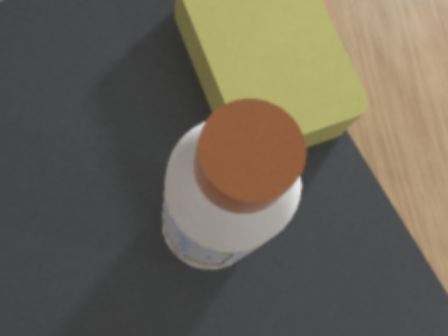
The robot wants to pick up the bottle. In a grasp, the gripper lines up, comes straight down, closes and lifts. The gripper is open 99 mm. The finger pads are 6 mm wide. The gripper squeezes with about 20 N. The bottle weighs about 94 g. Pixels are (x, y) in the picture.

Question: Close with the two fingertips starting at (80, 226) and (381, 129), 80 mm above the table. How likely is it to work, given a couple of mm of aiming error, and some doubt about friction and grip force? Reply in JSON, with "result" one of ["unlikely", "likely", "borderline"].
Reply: {"result": "likely"}
